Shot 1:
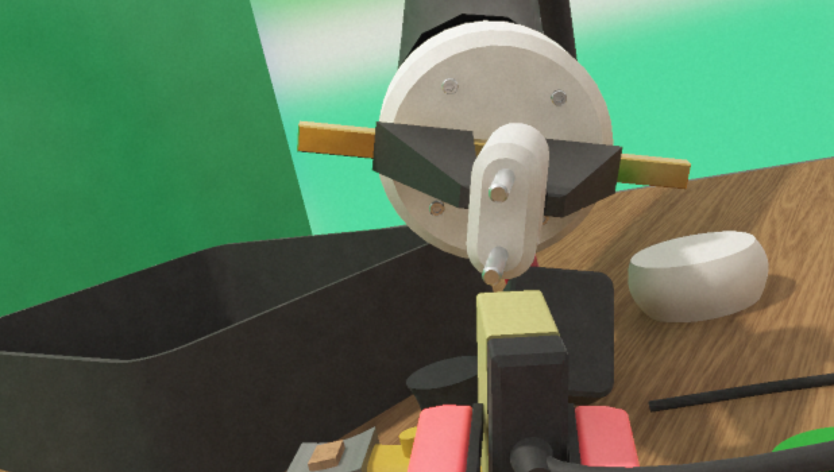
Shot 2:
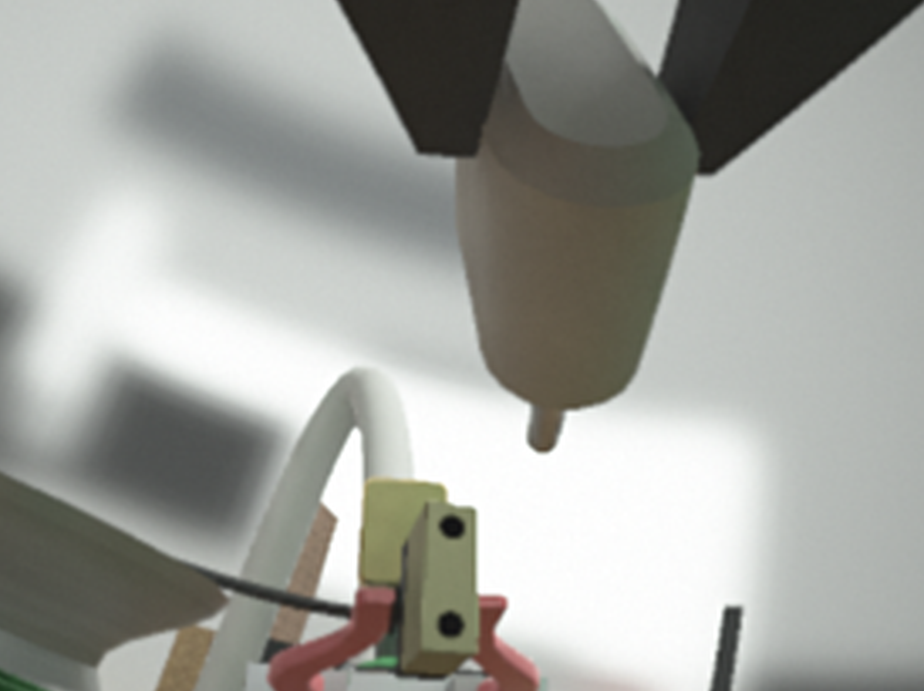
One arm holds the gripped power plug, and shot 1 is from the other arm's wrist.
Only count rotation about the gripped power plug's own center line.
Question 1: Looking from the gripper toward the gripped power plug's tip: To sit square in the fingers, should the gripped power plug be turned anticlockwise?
Yes

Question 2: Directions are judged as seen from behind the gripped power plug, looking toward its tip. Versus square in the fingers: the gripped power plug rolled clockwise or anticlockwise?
Clockwise
